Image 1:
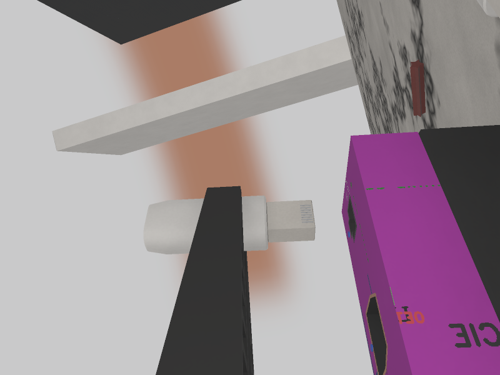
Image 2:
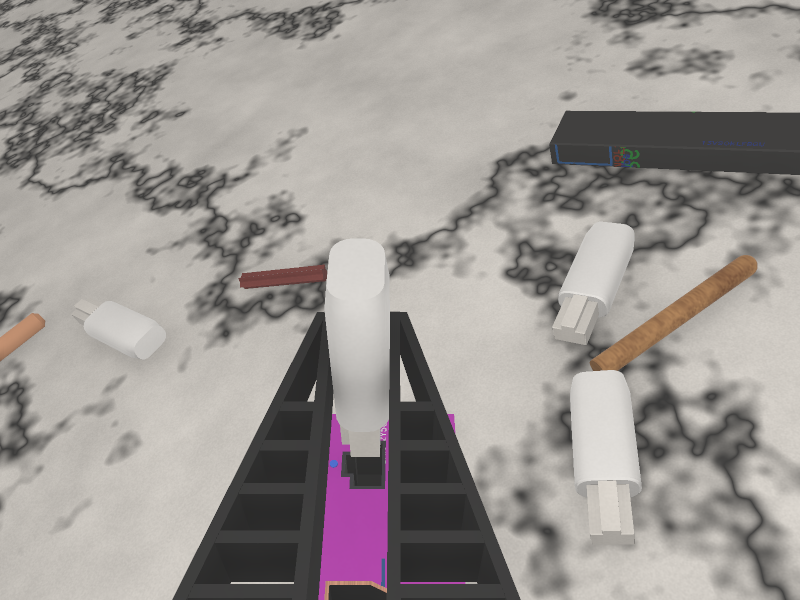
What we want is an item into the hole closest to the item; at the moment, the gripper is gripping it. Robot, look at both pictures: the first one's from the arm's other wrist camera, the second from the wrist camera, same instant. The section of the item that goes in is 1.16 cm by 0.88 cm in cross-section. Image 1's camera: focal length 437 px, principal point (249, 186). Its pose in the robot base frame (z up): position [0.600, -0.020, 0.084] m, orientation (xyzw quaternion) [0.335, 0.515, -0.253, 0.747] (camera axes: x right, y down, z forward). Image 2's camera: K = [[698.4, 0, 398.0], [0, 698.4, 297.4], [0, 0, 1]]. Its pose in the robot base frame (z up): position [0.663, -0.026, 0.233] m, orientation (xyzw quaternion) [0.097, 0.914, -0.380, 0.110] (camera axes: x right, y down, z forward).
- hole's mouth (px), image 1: (351, 218)
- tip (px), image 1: (313, 219)
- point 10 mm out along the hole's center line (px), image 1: (320, 219)
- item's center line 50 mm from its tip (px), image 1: (161, 227)
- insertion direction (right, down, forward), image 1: [1.00, -0.05, -0.05]
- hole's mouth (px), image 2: (368, 464)
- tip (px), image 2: (366, 435)
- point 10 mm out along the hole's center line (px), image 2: (366, 441)
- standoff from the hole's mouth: 12.4 mm
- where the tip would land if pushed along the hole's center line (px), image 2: (367, 463)
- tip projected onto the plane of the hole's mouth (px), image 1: (351, 218)
